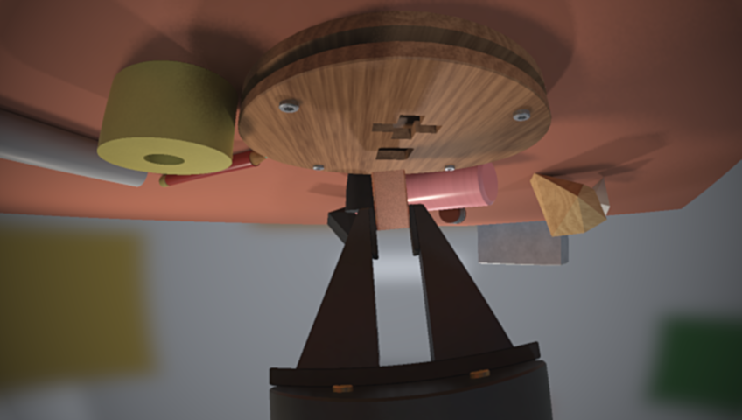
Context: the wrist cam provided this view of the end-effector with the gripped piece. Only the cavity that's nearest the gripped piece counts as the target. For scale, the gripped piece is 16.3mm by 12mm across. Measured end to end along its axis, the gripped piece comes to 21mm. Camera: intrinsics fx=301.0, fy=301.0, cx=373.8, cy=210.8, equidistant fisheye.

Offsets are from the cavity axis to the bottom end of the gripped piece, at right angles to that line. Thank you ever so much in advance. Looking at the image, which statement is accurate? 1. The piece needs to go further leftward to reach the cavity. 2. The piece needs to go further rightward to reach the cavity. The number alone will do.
2
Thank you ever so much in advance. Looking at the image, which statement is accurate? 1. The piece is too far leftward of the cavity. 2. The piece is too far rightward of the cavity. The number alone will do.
1
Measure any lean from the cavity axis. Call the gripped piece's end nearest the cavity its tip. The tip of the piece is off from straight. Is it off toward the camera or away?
toward
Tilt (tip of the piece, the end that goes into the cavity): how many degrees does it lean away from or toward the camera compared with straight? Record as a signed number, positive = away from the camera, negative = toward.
-3°
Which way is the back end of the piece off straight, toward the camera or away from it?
Away from the camera, by 3°.
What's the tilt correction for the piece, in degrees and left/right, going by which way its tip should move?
4° right
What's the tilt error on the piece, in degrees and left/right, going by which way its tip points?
4° left
